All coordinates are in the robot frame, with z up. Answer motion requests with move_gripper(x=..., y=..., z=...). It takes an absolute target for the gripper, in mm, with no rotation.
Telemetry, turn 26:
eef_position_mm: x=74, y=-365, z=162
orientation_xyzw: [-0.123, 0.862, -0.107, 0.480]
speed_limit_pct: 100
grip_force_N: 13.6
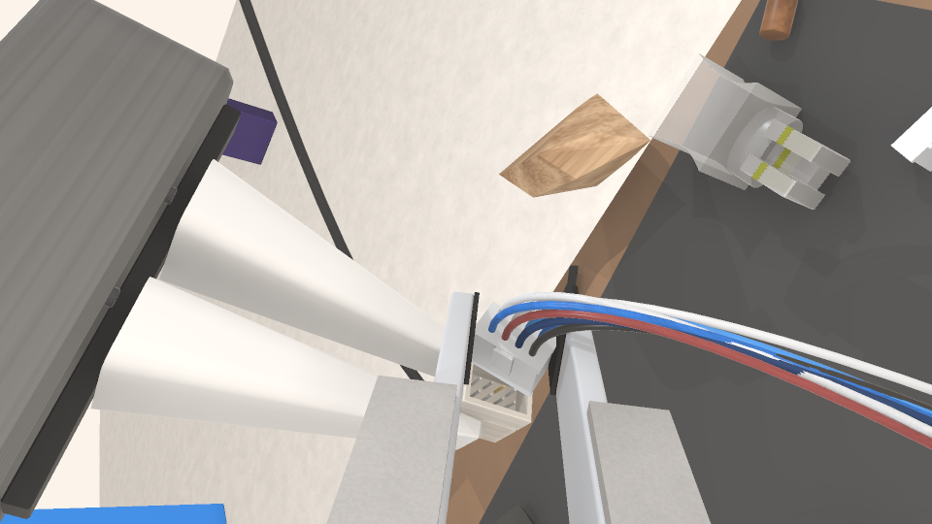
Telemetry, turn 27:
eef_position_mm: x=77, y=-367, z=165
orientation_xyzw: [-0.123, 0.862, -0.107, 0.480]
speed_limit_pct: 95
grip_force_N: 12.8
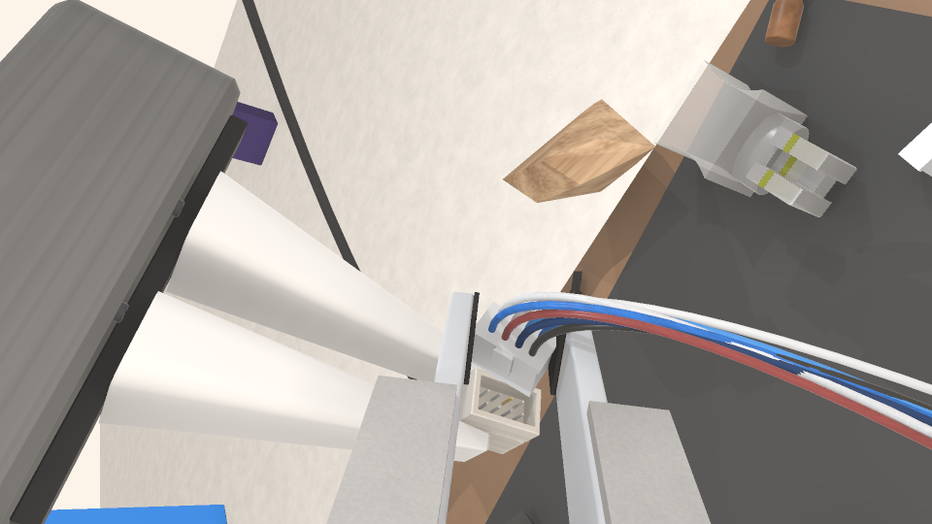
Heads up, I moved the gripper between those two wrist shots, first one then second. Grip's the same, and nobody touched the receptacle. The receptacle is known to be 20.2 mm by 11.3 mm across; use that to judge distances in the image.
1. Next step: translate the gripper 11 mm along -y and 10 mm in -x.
move_gripper(x=67, y=-378, z=165)
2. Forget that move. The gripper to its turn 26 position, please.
move_gripper(x=74, y=-365, z=162)
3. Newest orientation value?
[-0.123, 0.862, -0.107, 0.480]
